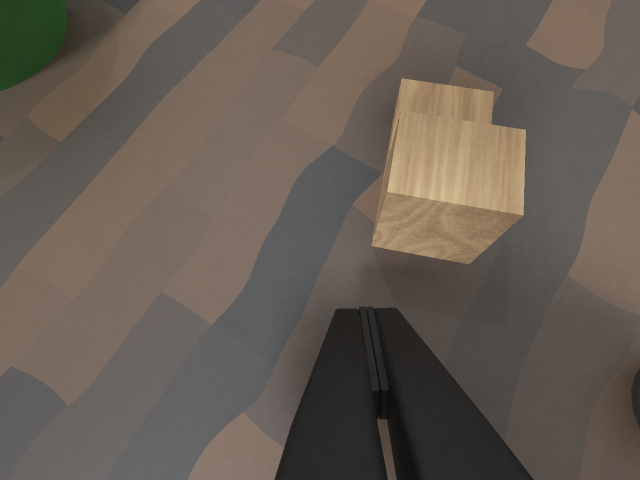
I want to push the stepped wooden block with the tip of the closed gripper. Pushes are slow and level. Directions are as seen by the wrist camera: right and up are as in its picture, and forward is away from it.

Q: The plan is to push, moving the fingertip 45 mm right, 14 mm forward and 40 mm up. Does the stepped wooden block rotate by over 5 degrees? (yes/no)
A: yes
